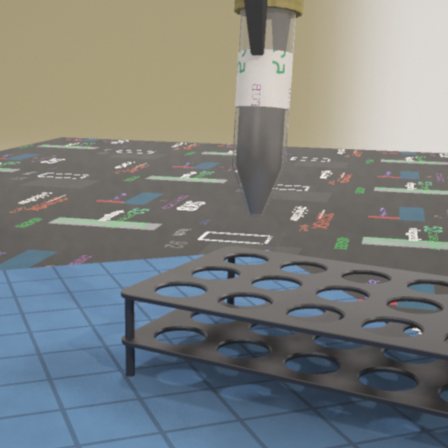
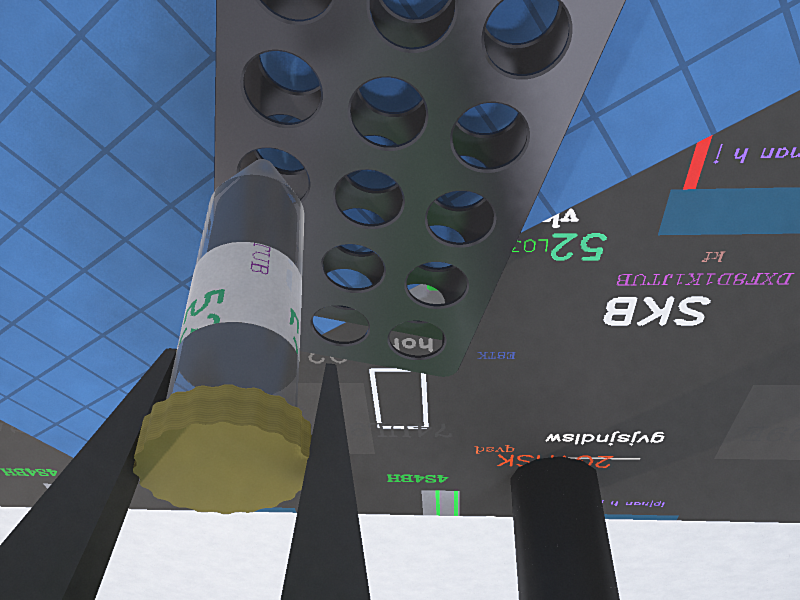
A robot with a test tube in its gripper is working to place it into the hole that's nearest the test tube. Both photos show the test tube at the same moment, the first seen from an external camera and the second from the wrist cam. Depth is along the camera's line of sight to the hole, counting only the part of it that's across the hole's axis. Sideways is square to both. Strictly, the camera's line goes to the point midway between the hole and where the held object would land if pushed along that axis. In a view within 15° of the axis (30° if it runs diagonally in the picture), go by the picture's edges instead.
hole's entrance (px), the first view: [244, 300]
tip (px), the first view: [255, 215]
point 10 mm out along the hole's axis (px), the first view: [245, 281]
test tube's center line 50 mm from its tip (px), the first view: [262, 111]
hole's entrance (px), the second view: [281, 90]
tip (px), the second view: [263, 168]
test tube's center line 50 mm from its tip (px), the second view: [249, 278]
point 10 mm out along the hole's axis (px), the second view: [276, 104]
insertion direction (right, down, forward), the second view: [0.05, -0.70, 0.71]
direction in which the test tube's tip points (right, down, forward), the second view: [-0.09, -0.70, 0.70]
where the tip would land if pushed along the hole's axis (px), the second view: [288, 101]
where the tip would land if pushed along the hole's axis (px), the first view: [253, 300]
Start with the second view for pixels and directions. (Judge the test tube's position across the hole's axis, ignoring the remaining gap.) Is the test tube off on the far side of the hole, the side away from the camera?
Yes
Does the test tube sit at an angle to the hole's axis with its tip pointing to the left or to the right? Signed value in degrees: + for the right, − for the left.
-7
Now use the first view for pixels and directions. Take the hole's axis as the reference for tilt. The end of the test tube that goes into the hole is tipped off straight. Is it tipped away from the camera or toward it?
toward
